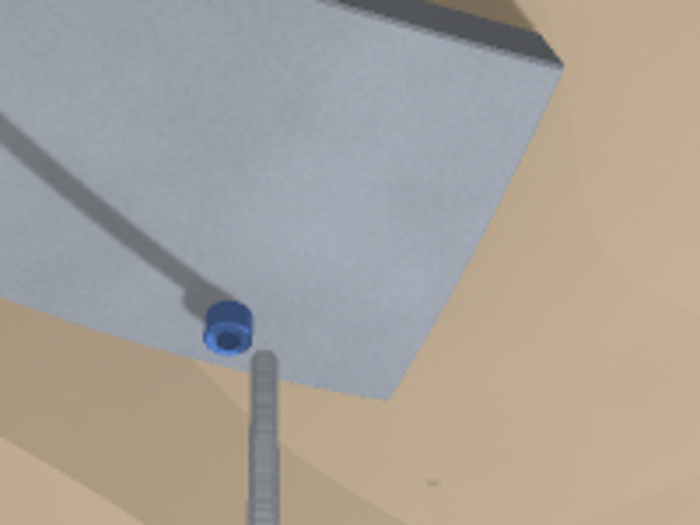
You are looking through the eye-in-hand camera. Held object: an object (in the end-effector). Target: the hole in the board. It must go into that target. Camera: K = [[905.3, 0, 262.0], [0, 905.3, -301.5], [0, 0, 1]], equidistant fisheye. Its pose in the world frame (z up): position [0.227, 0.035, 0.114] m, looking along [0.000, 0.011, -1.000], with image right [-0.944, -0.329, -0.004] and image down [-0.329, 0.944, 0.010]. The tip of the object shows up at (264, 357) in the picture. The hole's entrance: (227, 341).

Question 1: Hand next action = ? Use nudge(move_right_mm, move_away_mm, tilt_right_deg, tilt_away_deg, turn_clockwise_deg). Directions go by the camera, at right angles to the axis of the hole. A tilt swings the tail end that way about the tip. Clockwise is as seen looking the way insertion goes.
nudge(-4.8, -2.8, 0, 0, 19)
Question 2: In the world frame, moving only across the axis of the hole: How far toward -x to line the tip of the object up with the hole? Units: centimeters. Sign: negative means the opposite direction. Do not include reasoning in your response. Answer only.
-0.5
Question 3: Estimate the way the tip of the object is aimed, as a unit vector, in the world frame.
[0.00, 0.00, -1.00]
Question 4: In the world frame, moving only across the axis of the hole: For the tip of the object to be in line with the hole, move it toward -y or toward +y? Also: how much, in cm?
0.1 cm -y
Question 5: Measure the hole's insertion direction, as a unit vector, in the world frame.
[0.00, 0.00, -1.00]
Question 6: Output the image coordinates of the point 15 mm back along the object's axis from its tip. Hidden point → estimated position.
(264, 434)
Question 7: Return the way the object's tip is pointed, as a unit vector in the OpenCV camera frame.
[0.00, -0.01, 1.00]
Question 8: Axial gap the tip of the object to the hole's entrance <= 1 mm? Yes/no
Yes
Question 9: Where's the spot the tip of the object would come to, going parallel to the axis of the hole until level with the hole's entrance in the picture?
(264, 357)
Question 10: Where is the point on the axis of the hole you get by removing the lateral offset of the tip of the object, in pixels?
(227, 341)
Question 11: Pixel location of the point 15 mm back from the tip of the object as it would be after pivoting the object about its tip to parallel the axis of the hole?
(264, 434)
